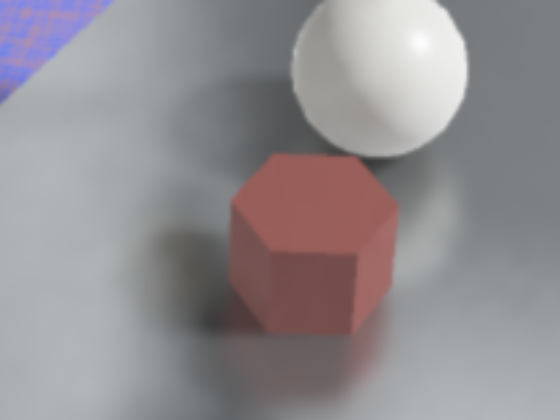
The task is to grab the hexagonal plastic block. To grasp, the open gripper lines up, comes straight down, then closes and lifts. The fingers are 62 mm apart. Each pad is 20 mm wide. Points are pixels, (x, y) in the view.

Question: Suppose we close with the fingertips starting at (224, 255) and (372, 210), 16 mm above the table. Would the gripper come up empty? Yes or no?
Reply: No
